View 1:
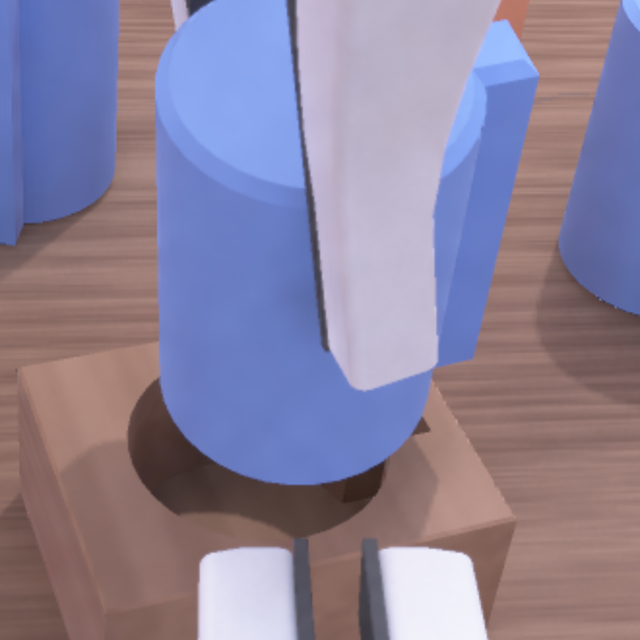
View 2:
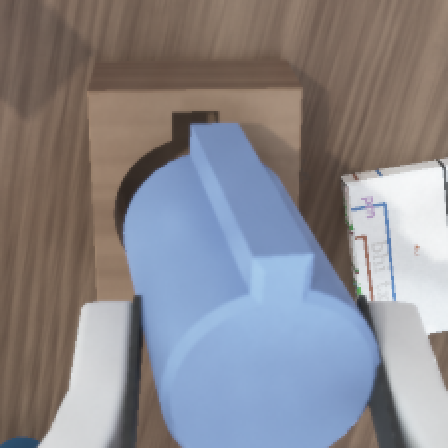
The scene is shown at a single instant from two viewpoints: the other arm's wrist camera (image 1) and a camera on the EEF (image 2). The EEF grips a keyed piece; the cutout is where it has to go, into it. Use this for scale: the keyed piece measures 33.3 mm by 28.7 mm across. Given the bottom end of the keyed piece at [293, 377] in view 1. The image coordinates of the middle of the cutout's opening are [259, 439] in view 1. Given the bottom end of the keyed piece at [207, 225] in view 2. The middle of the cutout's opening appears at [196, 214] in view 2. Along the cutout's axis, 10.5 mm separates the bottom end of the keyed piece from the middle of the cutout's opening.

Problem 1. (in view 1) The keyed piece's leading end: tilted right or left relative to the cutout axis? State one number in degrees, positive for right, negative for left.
1
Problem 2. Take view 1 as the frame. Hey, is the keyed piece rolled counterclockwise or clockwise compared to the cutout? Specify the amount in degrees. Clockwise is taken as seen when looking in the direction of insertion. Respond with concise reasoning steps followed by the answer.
Across its leading end, its midline runs from [154, 409] to [428, 346]
Matched to the cutout, that would run from [155, 413] to [426, 342]
So it's rolled about 2° clockwise
Answer: clockwise, 2°
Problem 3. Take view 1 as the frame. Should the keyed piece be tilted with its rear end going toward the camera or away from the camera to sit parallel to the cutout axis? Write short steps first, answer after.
If it were straight, the keyed piece would be seen about 46° from end-on
It's seen about 36° from end-on
Its rear end leans 46 - 36 = 10° toward the camera, so its leading end points away from the camera
Answer: away
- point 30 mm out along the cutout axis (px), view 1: [283, 230]
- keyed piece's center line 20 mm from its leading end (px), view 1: [304, 256]
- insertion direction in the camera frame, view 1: [-0.06, 0.73, 0.69]
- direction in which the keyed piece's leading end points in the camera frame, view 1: [-0.02, 0.60, 0.80]
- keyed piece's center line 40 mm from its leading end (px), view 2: [266, 372]
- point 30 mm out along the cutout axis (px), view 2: [203, 292]
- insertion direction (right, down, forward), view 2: [-0.03, -0.36, 0.93]
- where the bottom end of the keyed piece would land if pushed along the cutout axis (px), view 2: [204, 202]
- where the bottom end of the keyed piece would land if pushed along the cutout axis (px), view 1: [284, 444]
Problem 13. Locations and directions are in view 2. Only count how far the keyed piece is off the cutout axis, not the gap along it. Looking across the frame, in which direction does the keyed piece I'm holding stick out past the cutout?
To the right.
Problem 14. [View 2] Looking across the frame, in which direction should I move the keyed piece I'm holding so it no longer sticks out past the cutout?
To the left.
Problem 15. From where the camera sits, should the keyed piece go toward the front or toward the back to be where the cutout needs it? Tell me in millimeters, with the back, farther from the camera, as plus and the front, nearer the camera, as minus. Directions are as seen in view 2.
+2.3 mm
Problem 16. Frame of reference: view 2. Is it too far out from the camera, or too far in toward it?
Too far in toward the camera, 2.3 mm.
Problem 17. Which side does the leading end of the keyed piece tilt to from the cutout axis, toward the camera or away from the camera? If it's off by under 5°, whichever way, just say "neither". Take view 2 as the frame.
toward
